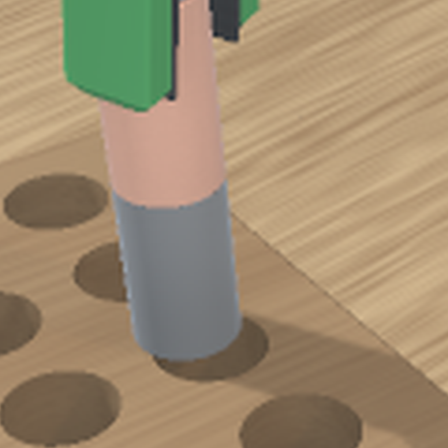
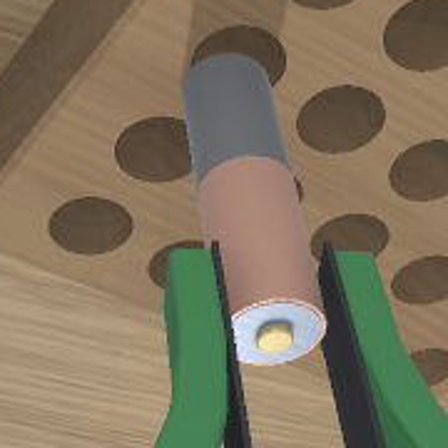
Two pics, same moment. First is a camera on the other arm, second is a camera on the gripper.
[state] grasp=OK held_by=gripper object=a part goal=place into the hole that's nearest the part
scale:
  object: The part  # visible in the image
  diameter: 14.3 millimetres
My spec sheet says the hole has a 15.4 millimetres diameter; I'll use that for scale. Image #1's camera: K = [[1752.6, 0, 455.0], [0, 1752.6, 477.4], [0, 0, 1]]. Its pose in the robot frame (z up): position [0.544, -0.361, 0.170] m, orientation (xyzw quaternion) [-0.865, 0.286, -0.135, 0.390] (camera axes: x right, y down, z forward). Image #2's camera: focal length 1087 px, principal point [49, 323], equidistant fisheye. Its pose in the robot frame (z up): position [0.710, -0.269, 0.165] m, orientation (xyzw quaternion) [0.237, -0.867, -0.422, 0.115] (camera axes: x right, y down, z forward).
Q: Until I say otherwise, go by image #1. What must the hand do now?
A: Move the part 2.8 mm right and 3.9 mm closer to the camera. Then slide it straight in.
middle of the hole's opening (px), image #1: [210, 346]
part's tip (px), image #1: [187, 329]
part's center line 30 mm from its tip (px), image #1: [162, 133]
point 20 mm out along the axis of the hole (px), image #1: [197, 217]
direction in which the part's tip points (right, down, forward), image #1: [0.00, 0.74, 0.67]
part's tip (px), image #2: [224, 86]
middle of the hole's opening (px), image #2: [238, 64]
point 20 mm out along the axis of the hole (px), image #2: [255, 149]
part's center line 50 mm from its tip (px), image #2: [273, 334]
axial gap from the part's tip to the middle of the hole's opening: 0.3 mm
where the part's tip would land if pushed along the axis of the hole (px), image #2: [224, 85]
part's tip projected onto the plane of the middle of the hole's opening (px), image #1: [187, 331]
